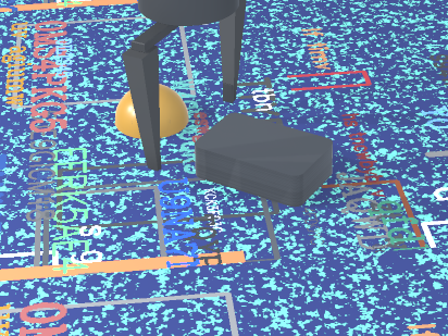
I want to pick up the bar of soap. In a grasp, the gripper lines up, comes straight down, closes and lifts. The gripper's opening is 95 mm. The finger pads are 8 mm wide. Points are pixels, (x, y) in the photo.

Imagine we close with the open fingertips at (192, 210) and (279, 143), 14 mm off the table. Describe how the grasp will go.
A finger hits the bar of soap on the way in.
